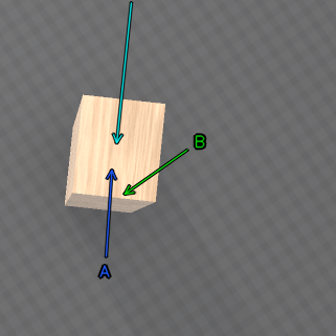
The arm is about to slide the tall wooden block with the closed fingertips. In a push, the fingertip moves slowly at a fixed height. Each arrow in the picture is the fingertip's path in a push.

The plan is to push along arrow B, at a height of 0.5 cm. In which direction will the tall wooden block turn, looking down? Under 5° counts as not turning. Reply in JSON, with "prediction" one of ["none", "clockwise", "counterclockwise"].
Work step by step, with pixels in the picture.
The push goes from (187, 150) to (124, 193).
In the picture, it goes mostly left.
The center of mass is at (109, 160). Projected to the push's height, it's at (102, 169).
The push's line passes below the center of mass.
Pushing left, below the center of mass, turns it clockwise.
Answer: {"prediction": "clockwise"}
